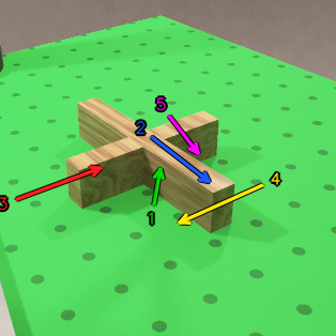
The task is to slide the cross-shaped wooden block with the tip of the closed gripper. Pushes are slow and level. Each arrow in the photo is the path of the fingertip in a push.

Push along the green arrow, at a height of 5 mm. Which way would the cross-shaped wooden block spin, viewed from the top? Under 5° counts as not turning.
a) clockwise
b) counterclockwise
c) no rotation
b
